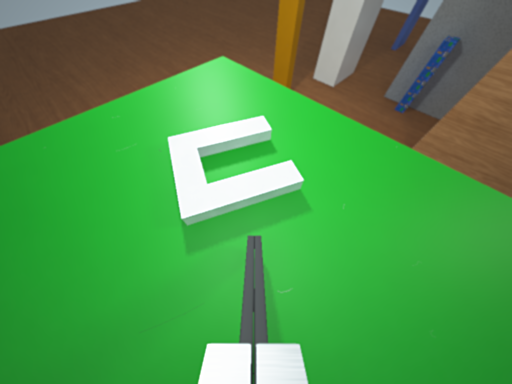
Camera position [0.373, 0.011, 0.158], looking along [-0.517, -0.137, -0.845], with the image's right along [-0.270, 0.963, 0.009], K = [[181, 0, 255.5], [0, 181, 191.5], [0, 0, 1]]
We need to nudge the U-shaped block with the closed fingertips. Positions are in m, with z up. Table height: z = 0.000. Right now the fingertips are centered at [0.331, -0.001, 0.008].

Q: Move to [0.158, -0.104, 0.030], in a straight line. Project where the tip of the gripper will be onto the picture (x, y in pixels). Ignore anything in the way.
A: [215, 89]

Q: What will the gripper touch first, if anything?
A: The U-shaped block

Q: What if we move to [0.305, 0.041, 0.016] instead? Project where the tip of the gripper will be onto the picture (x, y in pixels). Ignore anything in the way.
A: [311, 225]

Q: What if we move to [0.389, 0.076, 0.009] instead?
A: [350, 372]

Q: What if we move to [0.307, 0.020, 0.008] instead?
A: [284, 224]

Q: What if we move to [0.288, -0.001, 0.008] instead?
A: [266, 201]
